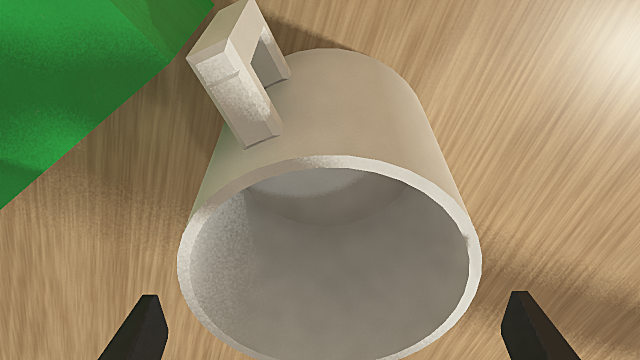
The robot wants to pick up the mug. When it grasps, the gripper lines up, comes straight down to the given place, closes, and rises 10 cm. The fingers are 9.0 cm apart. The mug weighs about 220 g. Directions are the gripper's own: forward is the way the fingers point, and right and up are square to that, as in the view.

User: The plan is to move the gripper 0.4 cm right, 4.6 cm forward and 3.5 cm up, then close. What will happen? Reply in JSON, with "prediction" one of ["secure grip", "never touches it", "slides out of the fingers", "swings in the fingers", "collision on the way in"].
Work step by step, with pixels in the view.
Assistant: Open fingertips: (194, 112) and (491, 108)
Their height above the table: 4.5 cm
Way in: clear.
The fingers overlap it by 3.3 cm from their tips.
Width at the pads: 5.6 cm
Once gripped, the pads press on it head-on.
Weight: about 220 g
Center of mass: (320, 179), 3.4 cm horizontally from the middle of where it's gripped
The pads can hold that.
Answer: {"prediction": "secure grip"}

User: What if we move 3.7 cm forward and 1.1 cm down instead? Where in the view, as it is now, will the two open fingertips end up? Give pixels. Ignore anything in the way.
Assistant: (200, 246) and (462, 243)
